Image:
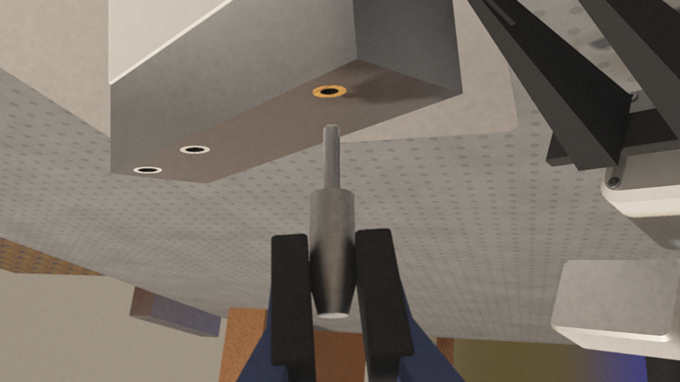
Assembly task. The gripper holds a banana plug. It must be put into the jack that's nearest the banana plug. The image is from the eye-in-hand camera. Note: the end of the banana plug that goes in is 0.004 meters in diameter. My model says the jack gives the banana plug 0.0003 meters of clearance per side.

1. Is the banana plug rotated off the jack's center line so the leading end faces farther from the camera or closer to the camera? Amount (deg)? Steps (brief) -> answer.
If it were straight, the banana plug would be seen about 73° from end-on
It's seen about 63° from end-on
Its rear end leans 73 - 63 = 10° closer to the camera, so its leading end points farther from the camera
So: Farther, 10°
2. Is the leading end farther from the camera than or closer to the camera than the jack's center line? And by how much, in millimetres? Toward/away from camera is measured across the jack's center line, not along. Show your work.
Leading end at (331, 127), jack at (329, 91)
Gap along the axis ≈ 8.3 mm
Pushed straight in, it lands at (329, 94)
Its miss has a component of 3.4 px farther from the camera
Scale that way ≈ 1.4 px/mm
Offset = 3.4 / 1.4 = 2.4 mm
So: Farther, 2.4 mm
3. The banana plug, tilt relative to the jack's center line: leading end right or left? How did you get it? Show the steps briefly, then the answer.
Leading end at (331, 127)
30 mm back along its center line: (332, 244)
If it were straight, that would be at (340, 248)
The difference has a component of 7.1 px left
At about 4.31 px/mm, that's 7.1 / 4.31 = 1.6 mm
Its rear end leans asin(1.6 / 30) = 3° that way, so its leading end points right
So: Right
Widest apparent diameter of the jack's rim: 19 px
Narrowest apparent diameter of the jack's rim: 7 px
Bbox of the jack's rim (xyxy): [319, 87, 338, 94]
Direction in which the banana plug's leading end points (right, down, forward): [-0.01, -0.94, 0.35]
